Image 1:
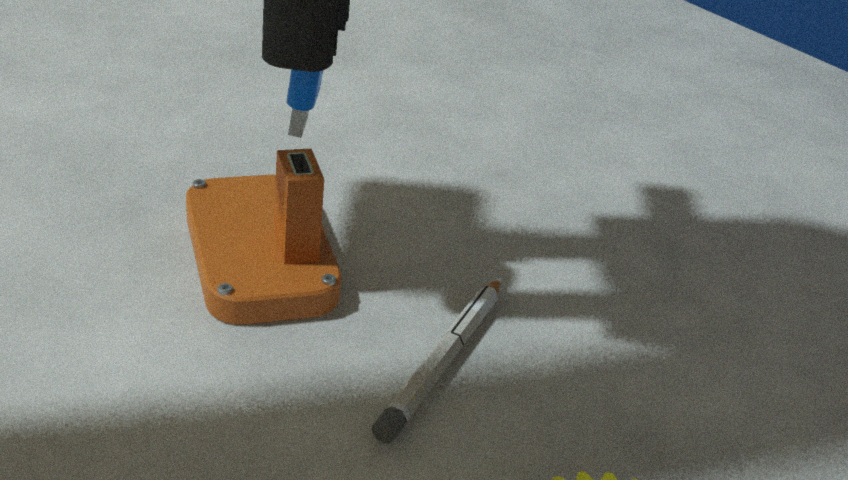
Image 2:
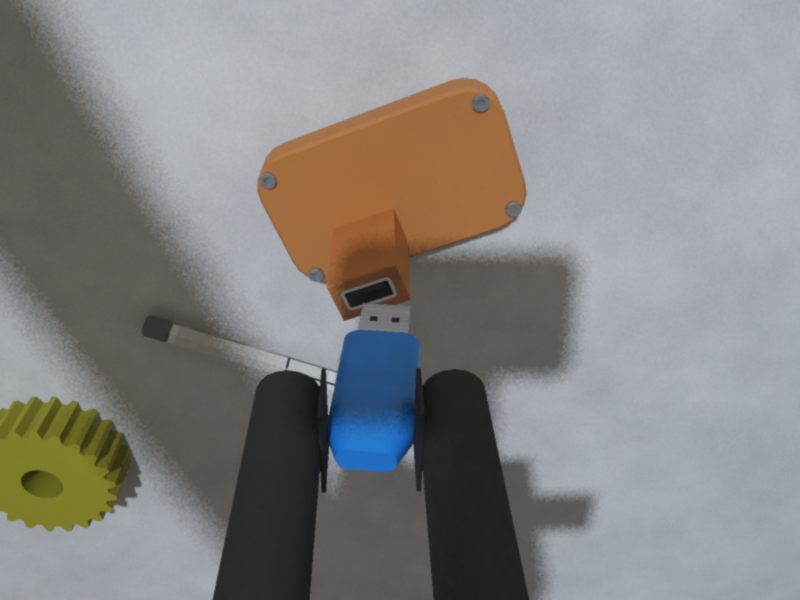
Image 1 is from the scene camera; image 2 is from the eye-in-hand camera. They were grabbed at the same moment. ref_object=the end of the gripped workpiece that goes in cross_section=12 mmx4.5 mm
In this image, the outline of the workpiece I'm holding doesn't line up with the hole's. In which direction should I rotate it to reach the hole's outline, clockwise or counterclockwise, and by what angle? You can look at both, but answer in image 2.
Counterclockwise, 21°.
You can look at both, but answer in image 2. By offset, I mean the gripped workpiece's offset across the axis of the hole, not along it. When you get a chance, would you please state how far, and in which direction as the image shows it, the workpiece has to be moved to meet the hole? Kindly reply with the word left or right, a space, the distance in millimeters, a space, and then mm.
left 4.6 mm
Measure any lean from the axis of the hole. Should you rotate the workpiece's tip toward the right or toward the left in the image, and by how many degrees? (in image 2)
Toward the left, 5°
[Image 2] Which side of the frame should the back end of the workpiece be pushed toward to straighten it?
Right
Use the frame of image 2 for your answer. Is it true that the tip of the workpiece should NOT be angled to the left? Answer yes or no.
no
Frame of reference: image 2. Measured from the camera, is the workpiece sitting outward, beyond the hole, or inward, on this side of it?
Inward
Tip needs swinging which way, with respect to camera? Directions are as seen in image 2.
Away from the camera.
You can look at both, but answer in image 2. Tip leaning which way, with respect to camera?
Toward the camera.
